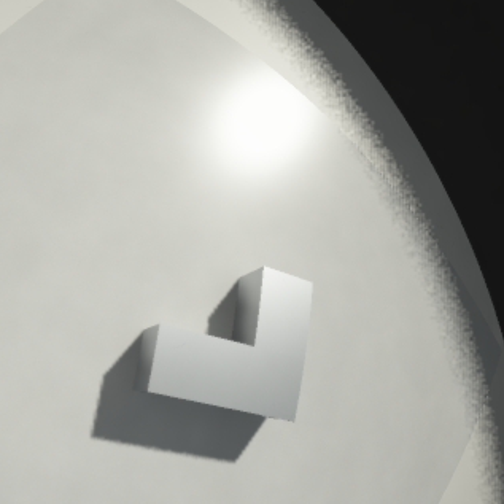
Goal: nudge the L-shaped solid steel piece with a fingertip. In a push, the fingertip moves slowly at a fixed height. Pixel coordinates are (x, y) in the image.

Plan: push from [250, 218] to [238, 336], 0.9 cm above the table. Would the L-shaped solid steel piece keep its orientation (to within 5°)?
Yes.
